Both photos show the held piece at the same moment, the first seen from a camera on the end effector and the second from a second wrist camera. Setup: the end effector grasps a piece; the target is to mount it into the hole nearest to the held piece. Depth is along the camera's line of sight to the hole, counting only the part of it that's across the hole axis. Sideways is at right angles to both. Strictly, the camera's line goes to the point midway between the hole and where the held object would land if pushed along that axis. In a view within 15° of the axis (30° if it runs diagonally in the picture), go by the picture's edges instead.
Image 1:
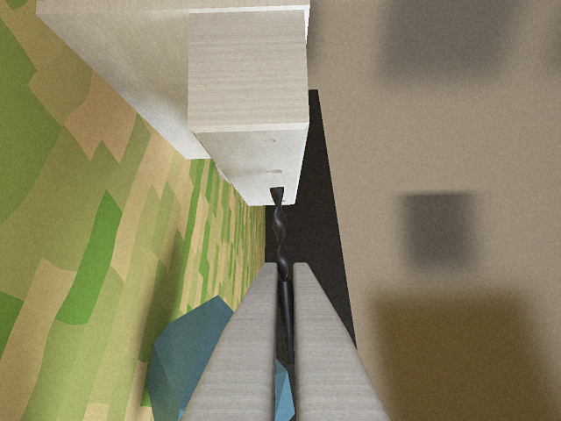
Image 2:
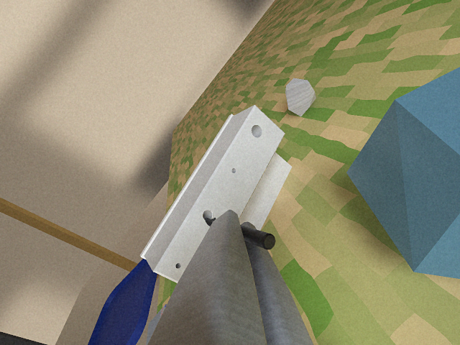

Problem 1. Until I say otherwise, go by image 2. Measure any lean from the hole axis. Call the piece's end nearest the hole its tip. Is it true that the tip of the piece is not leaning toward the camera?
Yes
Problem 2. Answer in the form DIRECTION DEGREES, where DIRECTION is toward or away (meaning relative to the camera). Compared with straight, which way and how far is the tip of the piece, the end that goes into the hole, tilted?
away 3
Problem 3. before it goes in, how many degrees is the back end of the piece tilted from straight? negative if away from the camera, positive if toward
+3°
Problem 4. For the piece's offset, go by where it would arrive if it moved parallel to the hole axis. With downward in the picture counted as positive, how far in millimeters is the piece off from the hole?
+3.2 mm
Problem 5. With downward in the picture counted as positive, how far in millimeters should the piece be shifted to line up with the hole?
-3.2 mm
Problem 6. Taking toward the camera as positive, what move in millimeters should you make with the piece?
-1.8 mm
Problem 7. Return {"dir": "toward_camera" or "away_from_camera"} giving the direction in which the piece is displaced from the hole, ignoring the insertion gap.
{"dir": "toward_camera"}
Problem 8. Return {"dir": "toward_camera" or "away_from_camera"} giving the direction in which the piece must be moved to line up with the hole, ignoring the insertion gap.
{"dir": "away_from_camera"}
